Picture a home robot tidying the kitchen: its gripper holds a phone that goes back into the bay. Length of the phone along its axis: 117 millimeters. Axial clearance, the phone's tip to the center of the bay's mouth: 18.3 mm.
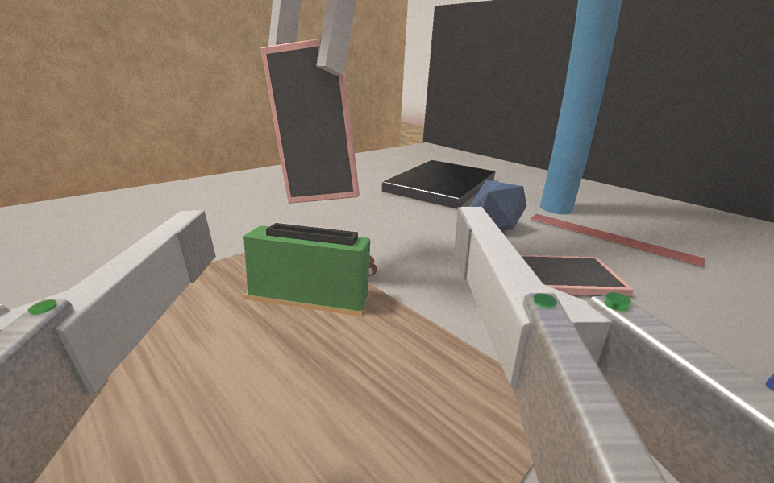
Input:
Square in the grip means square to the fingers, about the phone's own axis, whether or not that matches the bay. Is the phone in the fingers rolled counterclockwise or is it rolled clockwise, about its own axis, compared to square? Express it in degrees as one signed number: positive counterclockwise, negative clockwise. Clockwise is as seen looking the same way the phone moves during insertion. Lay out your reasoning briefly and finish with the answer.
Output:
Across its leading end, its midline runs from [290, 203] to [358, 196]
Square in the fingers, that would run from [300, 199] to [350, 200]
So it's rolled about 30° counterclockwise
So: 30

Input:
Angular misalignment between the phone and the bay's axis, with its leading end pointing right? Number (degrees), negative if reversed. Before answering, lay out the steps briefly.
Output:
Leading end at [323, 199]
50 mm back along its center line: [314, 136]
If it were straight, that would be at [324, 136]
The difference has a component of 9.7 px left
At about 1.31 px/mm, that's 9.7 / 1.31 = 7.4 mm
Its back end leans asin(7.4 / 50) = 9° that way, so its leading end points right
So: 9

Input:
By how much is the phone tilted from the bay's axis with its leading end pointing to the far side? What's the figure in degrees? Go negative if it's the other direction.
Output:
-6
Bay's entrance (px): [312, 230]
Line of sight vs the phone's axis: 82°
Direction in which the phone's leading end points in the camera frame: [0.11, 0.96, 0.26]
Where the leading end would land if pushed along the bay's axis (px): [323, 221]
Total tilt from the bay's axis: 11°
